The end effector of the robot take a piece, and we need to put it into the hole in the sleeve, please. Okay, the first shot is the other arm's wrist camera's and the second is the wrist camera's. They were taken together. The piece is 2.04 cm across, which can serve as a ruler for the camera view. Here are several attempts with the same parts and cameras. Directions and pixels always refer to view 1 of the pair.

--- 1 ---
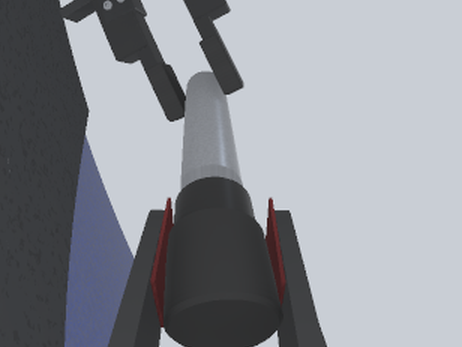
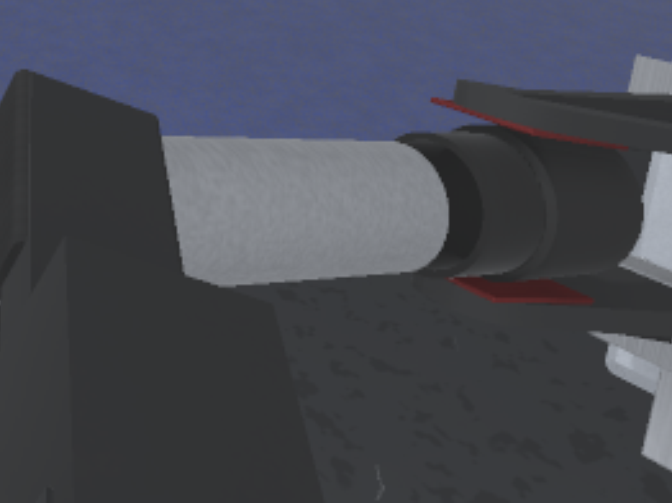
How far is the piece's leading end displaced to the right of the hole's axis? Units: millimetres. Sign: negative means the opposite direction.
0
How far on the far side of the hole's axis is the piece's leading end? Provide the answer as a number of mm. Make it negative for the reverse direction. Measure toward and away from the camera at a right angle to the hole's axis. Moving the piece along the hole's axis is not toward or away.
0
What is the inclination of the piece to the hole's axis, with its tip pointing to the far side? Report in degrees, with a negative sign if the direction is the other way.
0.2
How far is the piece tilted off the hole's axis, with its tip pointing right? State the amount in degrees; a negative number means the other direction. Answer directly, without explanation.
-0.4
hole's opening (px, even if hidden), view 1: (213, 207)

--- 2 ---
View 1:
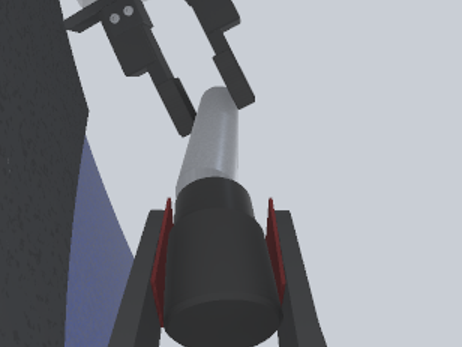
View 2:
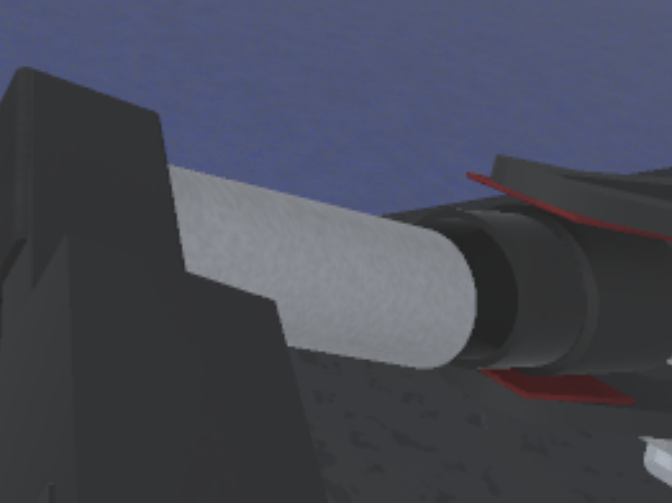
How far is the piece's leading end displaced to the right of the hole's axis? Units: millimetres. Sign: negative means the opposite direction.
-2
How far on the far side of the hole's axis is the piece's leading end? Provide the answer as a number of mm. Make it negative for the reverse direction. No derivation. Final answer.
1
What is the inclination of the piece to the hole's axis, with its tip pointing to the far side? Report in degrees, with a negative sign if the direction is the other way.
-4.9
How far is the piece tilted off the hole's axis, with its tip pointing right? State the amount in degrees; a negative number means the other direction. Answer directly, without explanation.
-6.2
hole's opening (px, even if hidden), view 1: (213, 207)
